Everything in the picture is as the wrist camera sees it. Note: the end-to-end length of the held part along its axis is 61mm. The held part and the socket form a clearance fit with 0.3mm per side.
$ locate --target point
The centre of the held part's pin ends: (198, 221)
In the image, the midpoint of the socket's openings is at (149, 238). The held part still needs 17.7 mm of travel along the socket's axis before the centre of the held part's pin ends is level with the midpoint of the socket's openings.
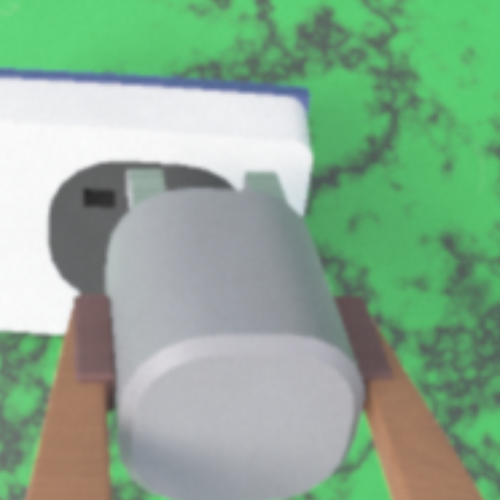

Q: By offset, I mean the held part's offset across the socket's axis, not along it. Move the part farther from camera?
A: Yes
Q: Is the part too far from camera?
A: No
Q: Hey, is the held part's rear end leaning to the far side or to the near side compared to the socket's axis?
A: Near side
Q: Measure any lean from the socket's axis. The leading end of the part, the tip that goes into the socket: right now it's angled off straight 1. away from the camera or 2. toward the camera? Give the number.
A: 1
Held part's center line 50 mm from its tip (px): (233, 386)
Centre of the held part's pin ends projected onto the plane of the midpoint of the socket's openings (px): (199, 172)
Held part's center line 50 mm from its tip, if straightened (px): (193, 402)
